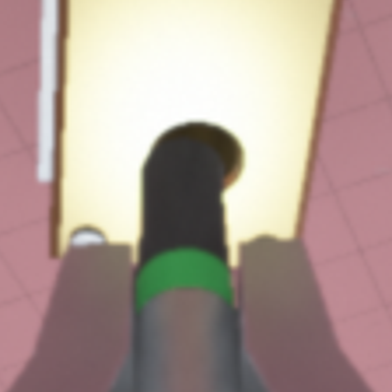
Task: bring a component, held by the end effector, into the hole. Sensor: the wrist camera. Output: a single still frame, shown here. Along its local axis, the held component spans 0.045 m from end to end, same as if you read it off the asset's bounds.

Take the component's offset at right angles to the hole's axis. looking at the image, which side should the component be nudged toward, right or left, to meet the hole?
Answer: right

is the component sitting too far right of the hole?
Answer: no

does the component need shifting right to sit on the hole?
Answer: yes

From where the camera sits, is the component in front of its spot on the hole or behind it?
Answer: in front

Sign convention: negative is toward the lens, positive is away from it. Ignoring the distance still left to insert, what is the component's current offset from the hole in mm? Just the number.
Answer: -5
